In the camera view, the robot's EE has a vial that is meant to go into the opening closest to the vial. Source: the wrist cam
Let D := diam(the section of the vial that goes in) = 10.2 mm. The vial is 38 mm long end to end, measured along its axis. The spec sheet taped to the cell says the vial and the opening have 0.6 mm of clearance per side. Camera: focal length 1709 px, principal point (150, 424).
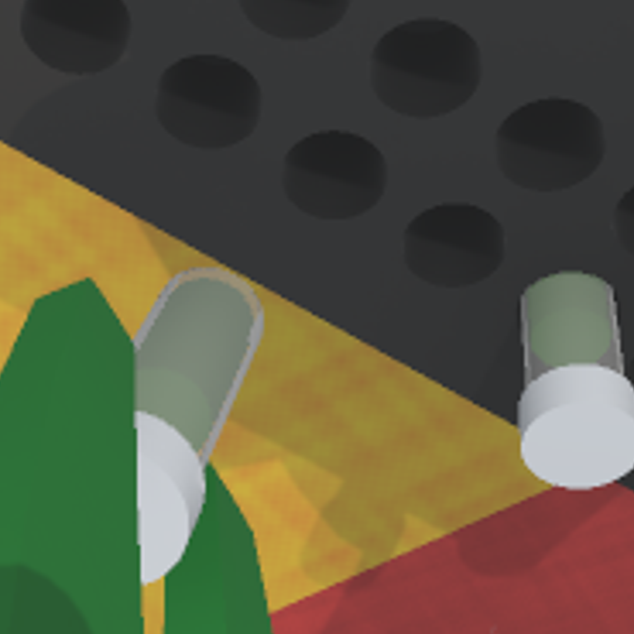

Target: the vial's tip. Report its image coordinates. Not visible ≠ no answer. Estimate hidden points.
(211, 314)
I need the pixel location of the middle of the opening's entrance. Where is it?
(208, 102)
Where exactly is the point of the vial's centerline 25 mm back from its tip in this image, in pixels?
(150, 435)
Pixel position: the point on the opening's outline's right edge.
(262, 110)
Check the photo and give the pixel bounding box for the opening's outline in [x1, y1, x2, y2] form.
[153, 54, 262, 148]
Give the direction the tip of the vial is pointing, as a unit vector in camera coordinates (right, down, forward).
[0.23, -0.45, 0.86]
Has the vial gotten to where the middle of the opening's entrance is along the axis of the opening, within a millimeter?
No
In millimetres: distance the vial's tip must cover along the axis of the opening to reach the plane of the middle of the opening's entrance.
29 mm
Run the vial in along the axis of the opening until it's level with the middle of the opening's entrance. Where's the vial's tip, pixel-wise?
(235, 138)
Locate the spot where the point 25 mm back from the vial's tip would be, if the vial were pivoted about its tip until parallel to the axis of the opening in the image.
(186, 505)
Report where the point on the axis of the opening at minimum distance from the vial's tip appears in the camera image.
(180, 276)
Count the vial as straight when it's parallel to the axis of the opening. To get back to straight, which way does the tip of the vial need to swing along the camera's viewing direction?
Toward the camera
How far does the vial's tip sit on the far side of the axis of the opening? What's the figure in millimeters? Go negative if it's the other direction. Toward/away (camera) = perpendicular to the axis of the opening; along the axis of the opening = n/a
4
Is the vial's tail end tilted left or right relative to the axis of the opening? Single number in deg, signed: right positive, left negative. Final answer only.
-9
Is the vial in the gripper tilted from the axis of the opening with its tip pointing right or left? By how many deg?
Right, 9°
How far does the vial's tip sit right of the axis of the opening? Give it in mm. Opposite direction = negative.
3
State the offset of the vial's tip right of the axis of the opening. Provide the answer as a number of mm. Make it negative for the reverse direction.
3
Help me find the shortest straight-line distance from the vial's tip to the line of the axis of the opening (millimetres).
5 mm
